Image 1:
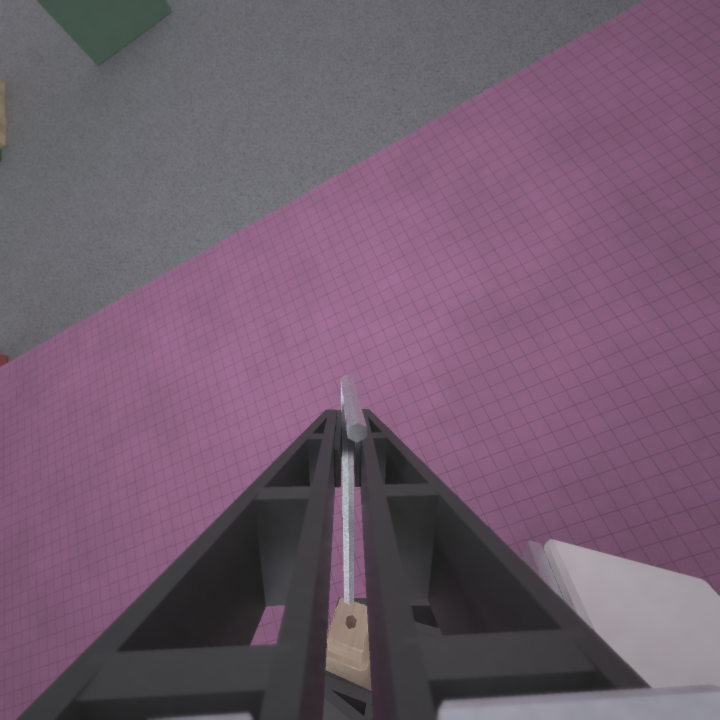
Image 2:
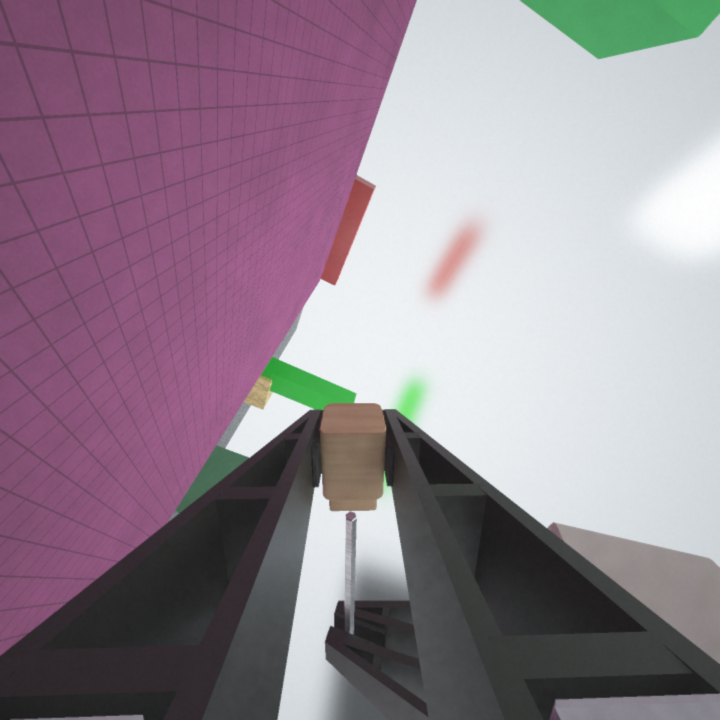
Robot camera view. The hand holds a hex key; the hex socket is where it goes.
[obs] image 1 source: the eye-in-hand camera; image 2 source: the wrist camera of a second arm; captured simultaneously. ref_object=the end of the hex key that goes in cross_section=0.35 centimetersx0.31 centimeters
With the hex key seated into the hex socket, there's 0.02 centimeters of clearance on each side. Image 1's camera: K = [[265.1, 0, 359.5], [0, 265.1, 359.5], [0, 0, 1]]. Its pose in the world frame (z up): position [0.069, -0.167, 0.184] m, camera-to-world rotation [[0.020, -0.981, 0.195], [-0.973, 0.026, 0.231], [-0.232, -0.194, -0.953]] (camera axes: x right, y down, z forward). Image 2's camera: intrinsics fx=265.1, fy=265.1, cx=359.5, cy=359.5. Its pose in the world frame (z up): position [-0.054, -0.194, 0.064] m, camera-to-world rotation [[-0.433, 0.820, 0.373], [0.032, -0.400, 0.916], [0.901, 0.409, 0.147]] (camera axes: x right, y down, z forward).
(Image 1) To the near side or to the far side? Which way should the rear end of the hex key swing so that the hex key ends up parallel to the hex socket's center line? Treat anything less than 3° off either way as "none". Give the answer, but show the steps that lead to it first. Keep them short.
If it were straight, the hex key would be seen about 33° from end-on
It's seen about 34° from end-on
Its rear end leans 34 - 33 = 1° to the far side, so its tip points to the near side
So: none
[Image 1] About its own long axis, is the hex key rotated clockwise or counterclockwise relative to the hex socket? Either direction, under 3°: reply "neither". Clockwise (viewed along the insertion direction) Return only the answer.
Counterclockwise
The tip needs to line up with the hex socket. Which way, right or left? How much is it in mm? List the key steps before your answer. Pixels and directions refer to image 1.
Tip at [348, 599], hex socket at [350, 621]
Gap along the axis ≈ 8.7 mm
Pushed straight in, it lands at [348, 618]
Its miss has a component of 2.0 px left
Scale that way ≈ 3.13 px/mm
Offset = 2.0 / 3.13 = 0.6 mm
So: 0.6 mm right
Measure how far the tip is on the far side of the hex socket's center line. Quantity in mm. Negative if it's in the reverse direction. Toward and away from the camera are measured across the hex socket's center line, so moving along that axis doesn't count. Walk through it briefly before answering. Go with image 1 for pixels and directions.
Image 1: tip at [348, 599], hex socket at [350, 621]
Image 2: tip at [351, 515], hex socket at [353, 494]
Let g be the gap along the axis, d the offset away from image 1's camera, and s the offset to the right in image 1
s ≈ -0.6 mm
In image 1 it looks 5.1 mm out along the axis: 0.51 g + 0.86 d = 5.1
In image 2 it looks 5.5 mm out along the axis: 0.71 g - 0.22 d + 0.67 s = 5.5
Solving: g = 8.6 mm, d = 0.8 mm
So: 0.8
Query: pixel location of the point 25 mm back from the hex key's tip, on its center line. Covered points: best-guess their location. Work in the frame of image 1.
[348, 533]
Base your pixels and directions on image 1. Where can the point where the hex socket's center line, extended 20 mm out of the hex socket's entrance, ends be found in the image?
[351, 574]
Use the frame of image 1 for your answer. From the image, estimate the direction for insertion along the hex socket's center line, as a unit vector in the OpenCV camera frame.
[-0.01, 0.97, 0.26]
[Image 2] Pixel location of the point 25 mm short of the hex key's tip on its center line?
[350, 575]
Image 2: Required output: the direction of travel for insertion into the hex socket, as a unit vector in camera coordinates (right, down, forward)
[0.01, -0.95, -0.31]
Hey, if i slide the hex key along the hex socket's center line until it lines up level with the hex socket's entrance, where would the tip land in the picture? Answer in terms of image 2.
[351, 491]
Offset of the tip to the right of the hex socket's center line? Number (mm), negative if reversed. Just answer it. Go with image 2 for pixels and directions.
-0.6
